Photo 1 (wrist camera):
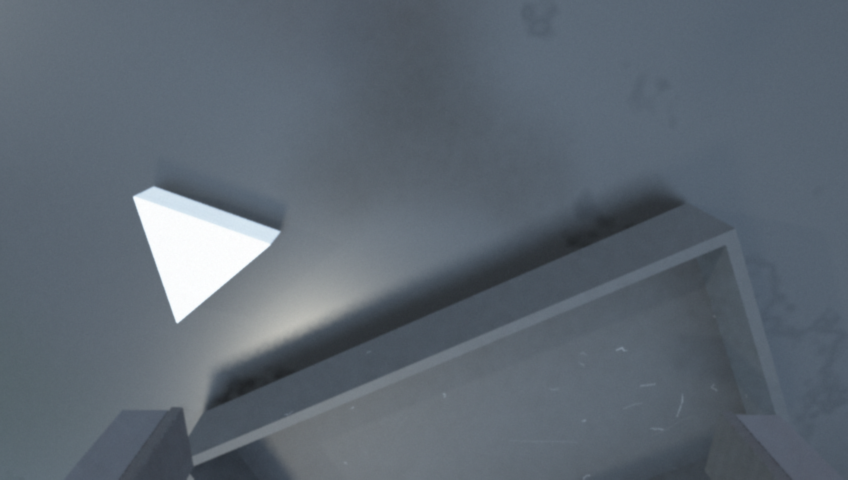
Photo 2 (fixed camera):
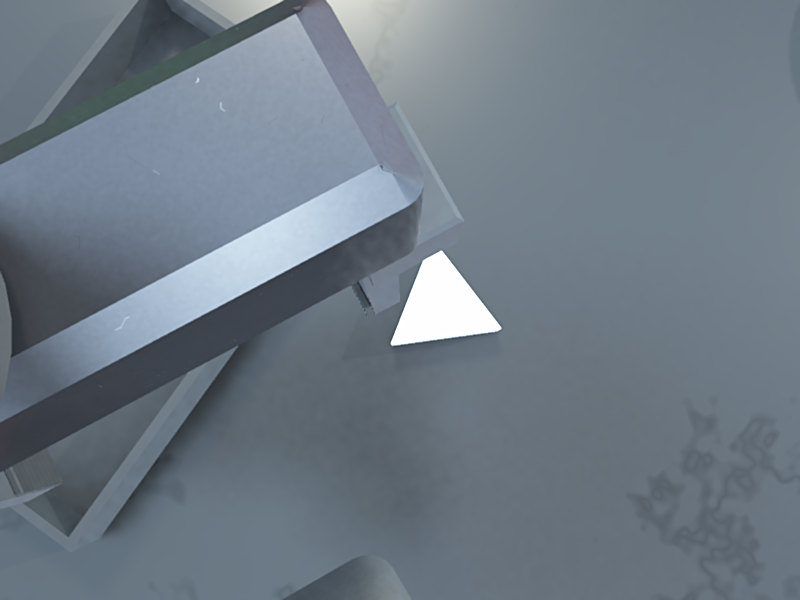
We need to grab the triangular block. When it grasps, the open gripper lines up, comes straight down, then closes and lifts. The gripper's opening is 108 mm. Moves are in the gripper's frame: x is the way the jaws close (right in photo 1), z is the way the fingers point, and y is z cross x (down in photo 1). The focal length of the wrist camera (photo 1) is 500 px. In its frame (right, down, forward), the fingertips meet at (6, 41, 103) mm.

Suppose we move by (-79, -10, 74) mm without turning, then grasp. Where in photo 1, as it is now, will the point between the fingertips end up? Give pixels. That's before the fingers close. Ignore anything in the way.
(206, 254)

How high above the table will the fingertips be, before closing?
17 mm

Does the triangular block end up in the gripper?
No.
